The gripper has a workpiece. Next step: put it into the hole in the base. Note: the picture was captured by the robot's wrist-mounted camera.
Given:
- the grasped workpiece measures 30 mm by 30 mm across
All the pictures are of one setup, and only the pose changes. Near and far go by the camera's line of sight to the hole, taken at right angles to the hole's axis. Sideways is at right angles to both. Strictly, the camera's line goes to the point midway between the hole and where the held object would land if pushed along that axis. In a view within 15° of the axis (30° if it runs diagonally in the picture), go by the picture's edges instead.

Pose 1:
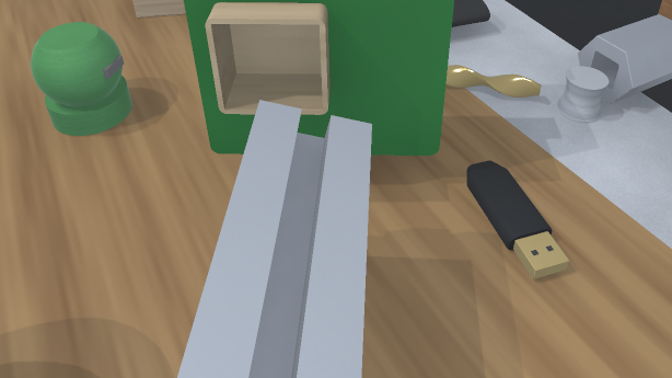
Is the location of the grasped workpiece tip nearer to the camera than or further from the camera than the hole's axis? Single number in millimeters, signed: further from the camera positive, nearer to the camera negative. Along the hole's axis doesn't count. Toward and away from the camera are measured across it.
+9
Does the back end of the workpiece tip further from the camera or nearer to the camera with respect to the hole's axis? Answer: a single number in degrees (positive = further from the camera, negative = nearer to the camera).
+2
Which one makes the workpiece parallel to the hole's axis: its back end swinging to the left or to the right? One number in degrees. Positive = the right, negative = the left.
+1
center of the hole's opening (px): [269, 69]

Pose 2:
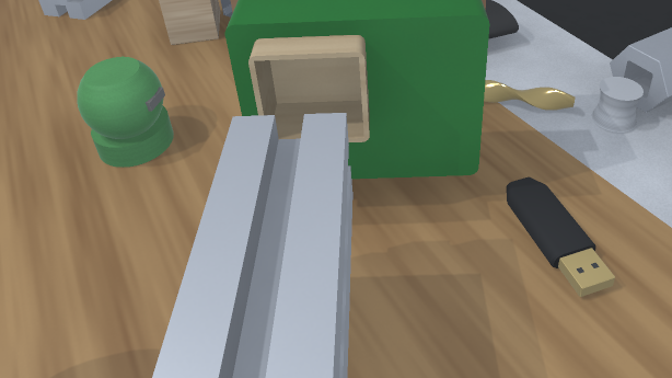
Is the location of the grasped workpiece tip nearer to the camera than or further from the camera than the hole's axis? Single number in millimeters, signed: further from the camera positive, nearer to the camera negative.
+4
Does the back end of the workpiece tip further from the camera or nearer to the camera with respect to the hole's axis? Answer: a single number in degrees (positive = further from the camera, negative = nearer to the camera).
0
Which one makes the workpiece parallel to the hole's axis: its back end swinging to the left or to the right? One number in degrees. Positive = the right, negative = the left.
0
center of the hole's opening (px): [311, 101]

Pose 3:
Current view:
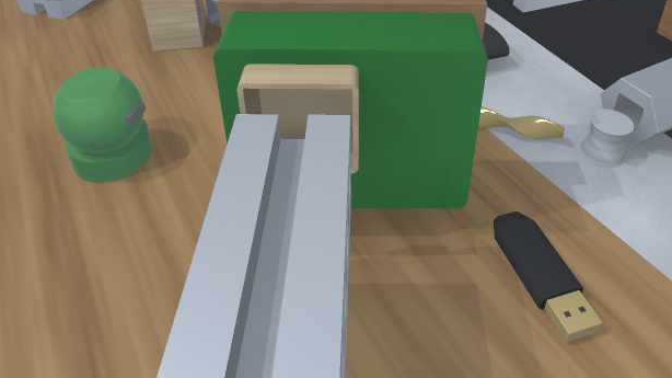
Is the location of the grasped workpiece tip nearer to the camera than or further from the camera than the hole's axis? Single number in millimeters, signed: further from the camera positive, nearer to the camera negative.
0
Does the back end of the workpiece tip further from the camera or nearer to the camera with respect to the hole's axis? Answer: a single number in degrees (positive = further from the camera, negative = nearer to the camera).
0
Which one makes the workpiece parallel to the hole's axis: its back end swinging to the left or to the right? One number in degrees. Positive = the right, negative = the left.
0
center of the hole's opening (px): [300, 131]

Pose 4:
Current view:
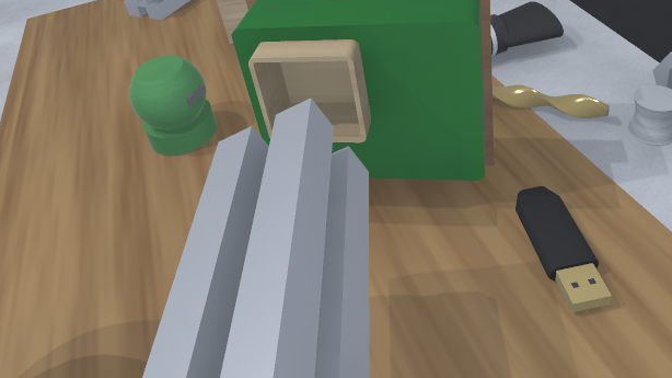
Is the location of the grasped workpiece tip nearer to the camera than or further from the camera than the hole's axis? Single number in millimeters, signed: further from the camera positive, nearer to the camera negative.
-4
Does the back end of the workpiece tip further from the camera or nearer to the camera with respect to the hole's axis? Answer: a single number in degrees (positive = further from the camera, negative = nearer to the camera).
-4
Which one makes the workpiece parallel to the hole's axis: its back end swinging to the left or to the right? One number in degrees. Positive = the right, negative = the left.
-9
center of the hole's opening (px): [308, 101]
